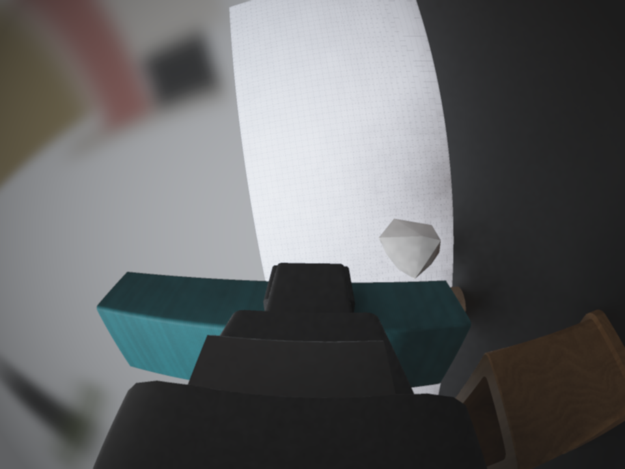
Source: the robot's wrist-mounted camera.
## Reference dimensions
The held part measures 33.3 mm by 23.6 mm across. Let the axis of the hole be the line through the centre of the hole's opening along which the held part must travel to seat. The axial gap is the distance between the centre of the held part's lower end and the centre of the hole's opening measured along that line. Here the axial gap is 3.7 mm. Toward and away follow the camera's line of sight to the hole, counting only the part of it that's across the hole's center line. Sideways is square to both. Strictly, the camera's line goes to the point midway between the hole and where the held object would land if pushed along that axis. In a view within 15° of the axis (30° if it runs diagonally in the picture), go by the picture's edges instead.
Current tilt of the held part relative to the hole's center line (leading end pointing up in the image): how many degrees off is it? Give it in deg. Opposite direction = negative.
-1

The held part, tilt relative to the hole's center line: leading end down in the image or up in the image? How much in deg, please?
down, 1°

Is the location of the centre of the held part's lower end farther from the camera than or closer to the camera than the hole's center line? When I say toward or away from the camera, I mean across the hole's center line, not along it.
farther

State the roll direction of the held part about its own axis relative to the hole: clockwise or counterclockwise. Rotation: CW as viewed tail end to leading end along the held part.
counterclockwise

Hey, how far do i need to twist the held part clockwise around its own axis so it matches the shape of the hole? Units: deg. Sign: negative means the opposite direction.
8

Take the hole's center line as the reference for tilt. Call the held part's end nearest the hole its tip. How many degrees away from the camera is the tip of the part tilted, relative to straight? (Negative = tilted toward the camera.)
10°

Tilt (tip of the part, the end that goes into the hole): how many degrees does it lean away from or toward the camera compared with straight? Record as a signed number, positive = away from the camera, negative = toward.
10°

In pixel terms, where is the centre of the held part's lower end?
(443, 334)

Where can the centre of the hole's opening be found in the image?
(475, 431)

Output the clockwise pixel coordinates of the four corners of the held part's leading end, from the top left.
(444, 278), (472, 323), (438, 385), (423, 340)

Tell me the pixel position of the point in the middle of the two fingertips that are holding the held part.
(310, 321)

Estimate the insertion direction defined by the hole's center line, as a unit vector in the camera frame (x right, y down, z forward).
[0.98, -0.10, -0.15]

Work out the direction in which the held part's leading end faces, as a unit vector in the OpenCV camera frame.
[1.00, 0.01, -0.01]

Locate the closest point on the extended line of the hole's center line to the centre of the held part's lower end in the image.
(464, 434)

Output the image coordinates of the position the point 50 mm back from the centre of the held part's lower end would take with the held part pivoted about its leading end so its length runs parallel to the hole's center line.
(307, 347)

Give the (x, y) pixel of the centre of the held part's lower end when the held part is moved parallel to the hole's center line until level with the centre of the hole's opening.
(452, 332)

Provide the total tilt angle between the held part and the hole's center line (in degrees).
10°
